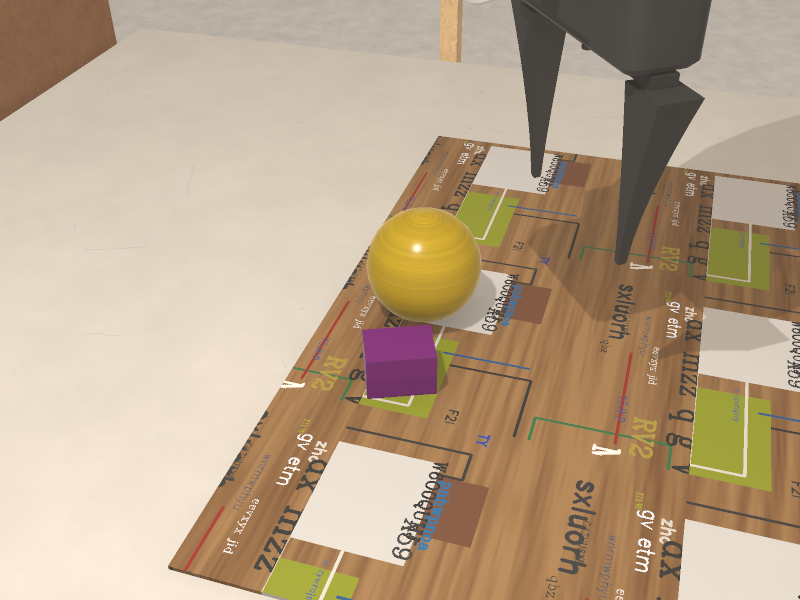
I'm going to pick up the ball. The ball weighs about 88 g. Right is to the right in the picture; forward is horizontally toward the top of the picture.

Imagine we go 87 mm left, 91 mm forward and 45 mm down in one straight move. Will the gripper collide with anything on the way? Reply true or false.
true
